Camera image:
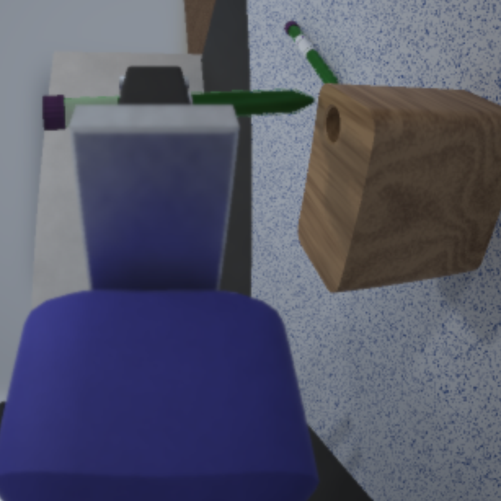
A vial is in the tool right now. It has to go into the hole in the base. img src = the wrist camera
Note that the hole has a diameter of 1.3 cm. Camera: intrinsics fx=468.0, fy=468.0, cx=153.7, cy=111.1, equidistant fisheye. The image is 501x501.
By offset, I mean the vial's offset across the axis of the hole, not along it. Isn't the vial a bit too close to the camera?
No
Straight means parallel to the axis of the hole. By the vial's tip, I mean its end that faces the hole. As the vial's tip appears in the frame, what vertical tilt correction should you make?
Tip tilted down
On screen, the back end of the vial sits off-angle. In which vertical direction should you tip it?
Up
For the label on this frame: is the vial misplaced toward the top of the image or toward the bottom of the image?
Top
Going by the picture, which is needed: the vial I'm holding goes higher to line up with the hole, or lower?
lower
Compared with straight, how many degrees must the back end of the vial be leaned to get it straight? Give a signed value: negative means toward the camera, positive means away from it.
+5.7°
